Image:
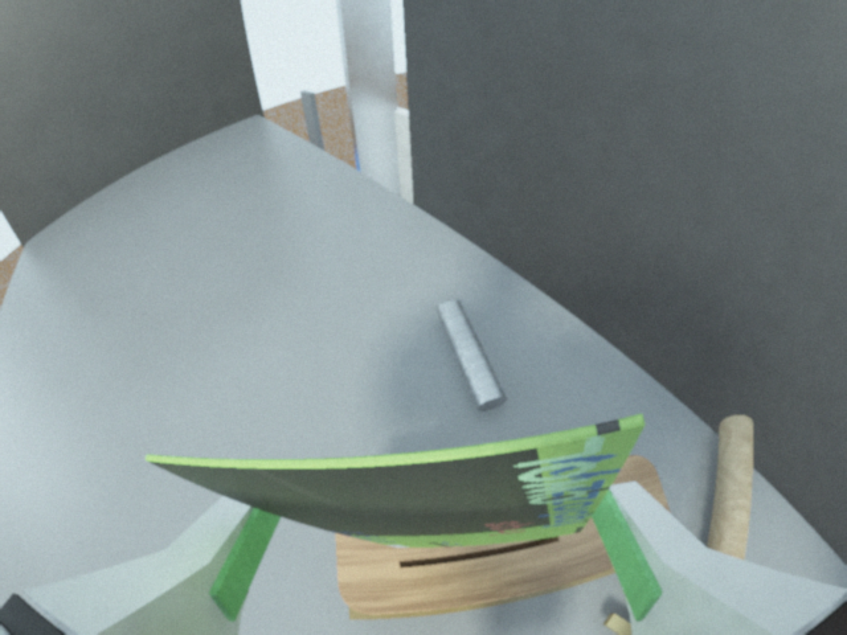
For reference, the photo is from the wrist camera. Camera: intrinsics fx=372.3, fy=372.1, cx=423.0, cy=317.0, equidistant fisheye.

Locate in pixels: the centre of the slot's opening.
[481, 554]
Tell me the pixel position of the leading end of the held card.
[486, 543]
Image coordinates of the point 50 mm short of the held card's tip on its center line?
[433, 523]
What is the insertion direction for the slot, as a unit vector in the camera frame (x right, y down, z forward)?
[0.03, 0.66, 0.75]
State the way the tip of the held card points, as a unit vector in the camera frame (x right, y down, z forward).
[0.33, 0.60, 0.73]
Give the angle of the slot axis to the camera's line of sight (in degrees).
7.9 degrees
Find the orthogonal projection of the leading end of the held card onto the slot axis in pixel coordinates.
[490, 548]
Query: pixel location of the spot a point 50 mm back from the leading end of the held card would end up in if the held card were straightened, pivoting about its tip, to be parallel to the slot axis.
[523, 509]
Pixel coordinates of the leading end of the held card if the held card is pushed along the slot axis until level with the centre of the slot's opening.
[478, 549]
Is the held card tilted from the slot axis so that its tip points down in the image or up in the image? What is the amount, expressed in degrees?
Up, 1.3 degrees
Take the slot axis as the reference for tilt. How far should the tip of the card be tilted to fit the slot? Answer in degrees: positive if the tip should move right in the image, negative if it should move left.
-17.2°
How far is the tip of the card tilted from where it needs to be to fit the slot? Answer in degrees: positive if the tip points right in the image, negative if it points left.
+17.2°
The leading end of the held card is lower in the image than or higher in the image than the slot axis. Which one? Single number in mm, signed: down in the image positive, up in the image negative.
-2
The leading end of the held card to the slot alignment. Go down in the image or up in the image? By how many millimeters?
Down, 2 mm
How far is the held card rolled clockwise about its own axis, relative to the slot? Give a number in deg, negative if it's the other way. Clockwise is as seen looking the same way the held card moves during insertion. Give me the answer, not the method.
7.2
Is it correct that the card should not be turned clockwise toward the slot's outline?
Yes
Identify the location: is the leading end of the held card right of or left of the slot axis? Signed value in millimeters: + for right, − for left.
-1
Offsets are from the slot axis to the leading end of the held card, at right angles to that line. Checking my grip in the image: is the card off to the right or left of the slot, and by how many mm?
Left, 1 mm
